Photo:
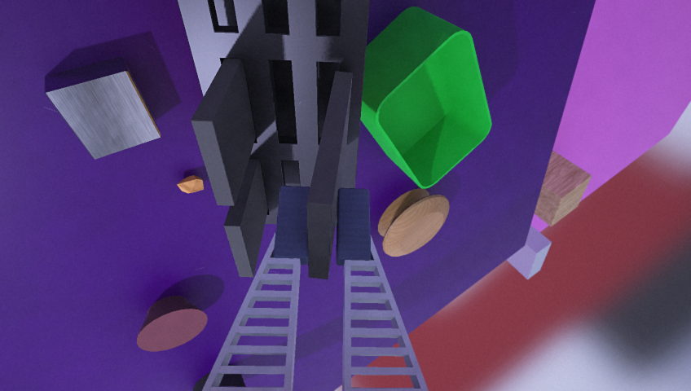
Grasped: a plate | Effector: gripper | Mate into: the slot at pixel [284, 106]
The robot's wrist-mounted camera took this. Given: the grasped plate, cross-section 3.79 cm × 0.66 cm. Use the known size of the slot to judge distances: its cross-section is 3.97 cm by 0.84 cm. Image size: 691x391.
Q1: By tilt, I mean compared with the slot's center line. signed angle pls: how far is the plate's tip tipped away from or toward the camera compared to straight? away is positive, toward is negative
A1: -3°

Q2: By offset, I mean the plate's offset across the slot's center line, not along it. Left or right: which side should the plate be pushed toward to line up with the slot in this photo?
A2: left

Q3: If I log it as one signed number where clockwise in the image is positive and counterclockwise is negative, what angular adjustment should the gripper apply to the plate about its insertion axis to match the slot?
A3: -2°

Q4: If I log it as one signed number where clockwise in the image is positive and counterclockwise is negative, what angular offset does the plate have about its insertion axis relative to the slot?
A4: 2°

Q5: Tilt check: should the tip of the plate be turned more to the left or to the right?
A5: left

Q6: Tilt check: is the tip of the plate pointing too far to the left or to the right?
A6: right
